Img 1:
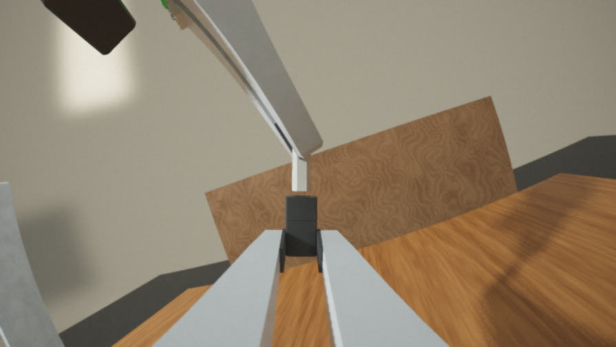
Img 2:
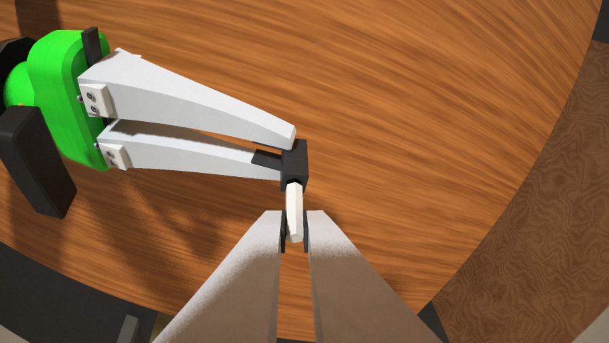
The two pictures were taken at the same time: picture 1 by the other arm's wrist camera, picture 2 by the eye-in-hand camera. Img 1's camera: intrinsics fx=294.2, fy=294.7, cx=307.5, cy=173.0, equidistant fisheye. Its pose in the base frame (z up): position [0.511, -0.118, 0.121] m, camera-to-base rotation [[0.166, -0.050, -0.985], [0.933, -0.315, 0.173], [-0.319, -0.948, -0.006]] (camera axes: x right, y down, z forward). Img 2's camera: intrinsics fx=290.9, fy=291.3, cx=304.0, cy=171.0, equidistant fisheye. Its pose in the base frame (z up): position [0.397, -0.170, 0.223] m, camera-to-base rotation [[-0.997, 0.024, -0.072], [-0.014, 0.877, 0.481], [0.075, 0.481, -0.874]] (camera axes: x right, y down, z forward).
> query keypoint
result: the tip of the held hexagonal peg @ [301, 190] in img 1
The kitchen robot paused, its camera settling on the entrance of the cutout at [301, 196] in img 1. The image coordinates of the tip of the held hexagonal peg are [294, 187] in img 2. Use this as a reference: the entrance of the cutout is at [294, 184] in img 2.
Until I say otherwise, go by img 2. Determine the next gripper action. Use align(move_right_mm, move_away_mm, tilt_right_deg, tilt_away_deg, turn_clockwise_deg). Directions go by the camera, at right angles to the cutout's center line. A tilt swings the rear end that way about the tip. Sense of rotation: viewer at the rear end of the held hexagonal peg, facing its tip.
align(0.0, 0.0, 0, 0, 0)
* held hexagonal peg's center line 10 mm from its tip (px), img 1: [301, 166]
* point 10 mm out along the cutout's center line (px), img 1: [301, 171]
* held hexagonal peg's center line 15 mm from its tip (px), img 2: [294, 216]
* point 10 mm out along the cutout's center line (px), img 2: [294, 202]
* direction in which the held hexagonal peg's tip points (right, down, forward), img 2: [-0.03, -0.74, 0.67]
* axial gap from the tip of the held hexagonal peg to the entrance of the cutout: 2.2 mm
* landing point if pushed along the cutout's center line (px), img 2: [294, 184]
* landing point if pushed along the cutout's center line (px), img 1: [301, 196]
